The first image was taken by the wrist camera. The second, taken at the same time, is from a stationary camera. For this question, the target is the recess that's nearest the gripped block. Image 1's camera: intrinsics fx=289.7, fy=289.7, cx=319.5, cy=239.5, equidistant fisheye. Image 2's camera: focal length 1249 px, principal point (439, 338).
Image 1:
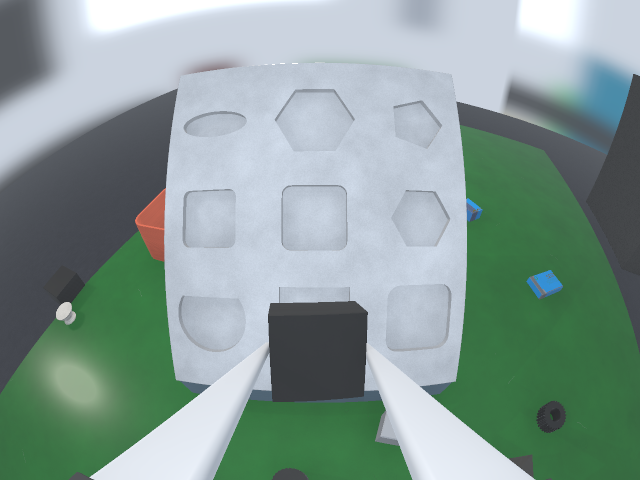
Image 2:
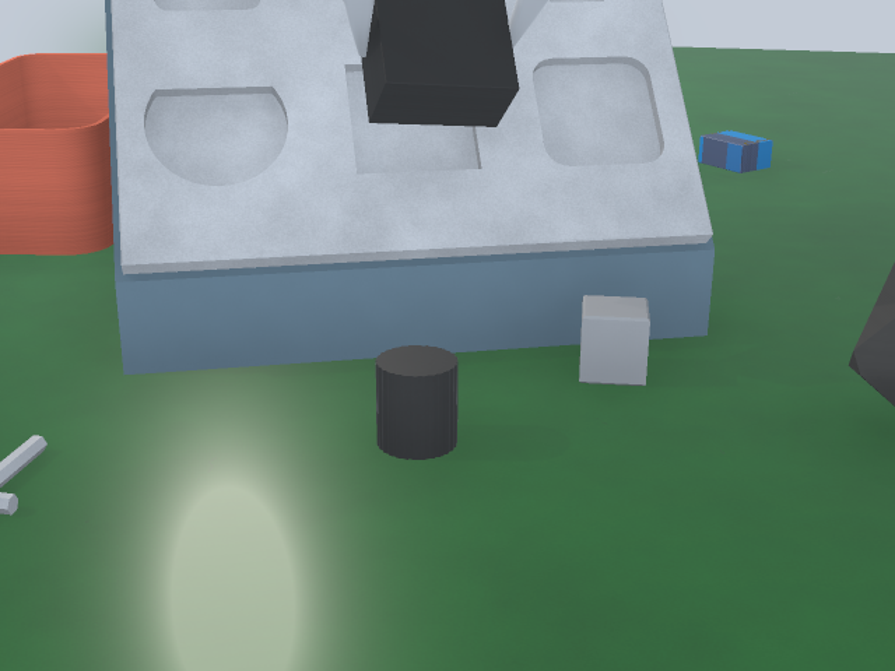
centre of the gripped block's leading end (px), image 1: (313, 342)
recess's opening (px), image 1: (314, 321)
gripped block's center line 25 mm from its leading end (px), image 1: (318, 360)
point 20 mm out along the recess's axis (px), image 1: (313, 330)
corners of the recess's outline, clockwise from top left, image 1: (278, 287), (350, 287), (348, 353), (280, 353)
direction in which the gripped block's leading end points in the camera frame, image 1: [-0.13, 0.00, 0.99]
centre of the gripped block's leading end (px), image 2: (425, 68)
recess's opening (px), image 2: (412, 116)
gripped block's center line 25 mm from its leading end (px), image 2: (444, 26)
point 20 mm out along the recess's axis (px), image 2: (419, 87)
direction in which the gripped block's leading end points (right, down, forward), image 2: [-0.26, 0.36, 0.89]
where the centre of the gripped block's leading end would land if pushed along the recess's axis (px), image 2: (413, 120)
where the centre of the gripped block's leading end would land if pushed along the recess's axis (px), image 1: (314, 324)
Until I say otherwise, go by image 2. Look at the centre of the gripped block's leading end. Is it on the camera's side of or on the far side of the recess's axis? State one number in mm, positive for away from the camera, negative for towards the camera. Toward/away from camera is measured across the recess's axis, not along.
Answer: -1.7
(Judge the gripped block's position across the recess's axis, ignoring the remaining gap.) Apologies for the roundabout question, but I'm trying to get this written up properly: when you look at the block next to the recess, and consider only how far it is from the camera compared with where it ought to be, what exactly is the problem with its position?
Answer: It's too close to the camera
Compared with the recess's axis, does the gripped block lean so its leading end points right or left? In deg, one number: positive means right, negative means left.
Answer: -6.9
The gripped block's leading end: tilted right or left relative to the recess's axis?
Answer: left
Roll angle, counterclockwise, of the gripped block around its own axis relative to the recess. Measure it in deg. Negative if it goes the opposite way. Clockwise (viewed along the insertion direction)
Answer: 0.0
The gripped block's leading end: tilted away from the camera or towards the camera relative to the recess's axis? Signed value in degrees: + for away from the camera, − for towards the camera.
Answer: -2.0
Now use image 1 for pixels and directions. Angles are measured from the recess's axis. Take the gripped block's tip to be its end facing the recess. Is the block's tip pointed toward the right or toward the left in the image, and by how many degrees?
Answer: Toward the left, 7.2°
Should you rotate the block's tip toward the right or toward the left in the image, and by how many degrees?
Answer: Toward the right, 7.2°
